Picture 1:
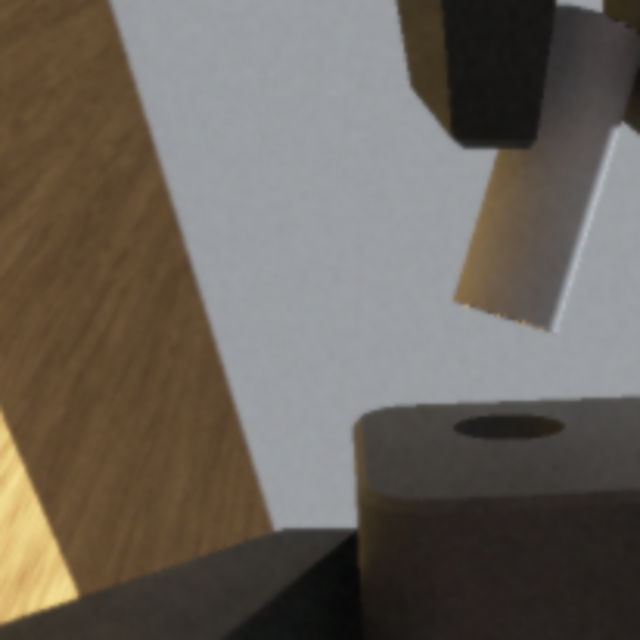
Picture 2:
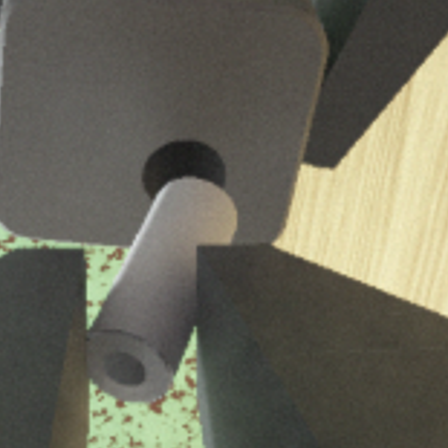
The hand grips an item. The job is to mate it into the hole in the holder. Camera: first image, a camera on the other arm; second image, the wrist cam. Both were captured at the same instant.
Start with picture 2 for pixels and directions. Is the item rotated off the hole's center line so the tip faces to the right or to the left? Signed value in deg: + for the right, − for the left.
20

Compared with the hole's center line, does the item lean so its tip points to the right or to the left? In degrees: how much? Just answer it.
20° right

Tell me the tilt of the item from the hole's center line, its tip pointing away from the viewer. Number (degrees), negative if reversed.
-1

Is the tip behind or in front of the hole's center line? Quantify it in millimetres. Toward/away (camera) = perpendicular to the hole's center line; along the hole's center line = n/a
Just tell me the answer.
1 mm in front
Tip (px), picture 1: [504, 317]
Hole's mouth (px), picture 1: [509, 426]
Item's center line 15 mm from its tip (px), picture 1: [557, 142]
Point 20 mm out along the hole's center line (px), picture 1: [506, 190]
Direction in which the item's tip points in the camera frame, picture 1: [-0.30, 0.95, 0.09]
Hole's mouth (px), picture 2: [183, 176]
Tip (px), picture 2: [196, 212]
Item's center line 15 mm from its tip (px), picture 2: [155, 301]
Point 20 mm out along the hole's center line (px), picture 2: [197, 279]
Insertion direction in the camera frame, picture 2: [0.02, -0.52, 0.85]
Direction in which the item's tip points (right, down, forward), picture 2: [0.35, -0.55, 0.76]
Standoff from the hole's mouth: 10 mm
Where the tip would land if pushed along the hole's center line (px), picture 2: [190, 166]
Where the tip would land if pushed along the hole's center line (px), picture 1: [505, 430]

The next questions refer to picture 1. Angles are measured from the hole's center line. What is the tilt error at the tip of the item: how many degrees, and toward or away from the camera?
9° toward the camera

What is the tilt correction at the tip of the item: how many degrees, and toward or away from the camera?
9° away from the camera
